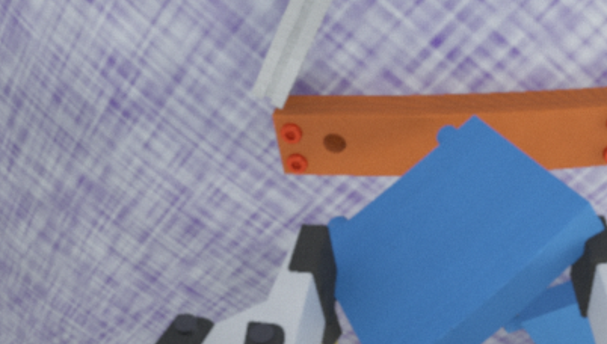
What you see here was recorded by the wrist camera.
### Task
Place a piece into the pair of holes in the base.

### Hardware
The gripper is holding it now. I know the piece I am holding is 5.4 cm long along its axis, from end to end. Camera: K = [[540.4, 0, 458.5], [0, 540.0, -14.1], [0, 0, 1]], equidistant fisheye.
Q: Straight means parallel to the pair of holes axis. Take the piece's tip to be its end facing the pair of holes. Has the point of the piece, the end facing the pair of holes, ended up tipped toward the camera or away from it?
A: Away from it
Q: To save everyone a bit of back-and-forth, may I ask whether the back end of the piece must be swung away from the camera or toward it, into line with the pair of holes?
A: Away
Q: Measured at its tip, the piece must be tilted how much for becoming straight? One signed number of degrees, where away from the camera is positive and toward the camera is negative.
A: -6.9°
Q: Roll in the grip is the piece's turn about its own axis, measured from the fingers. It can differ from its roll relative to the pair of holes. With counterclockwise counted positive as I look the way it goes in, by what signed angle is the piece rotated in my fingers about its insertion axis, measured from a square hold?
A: 28.9°
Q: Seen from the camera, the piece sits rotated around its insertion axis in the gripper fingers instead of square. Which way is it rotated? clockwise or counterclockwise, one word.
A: counterclockwise
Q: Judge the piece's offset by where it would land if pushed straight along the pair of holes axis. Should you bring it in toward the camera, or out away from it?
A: In toward the camera
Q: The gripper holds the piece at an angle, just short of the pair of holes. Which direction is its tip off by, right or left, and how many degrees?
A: Left, 27.6 degrees
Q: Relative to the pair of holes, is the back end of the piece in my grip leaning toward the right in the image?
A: Yes
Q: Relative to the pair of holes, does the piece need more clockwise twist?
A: Yes.
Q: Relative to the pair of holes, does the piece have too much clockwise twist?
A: No.
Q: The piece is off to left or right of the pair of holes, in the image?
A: Left
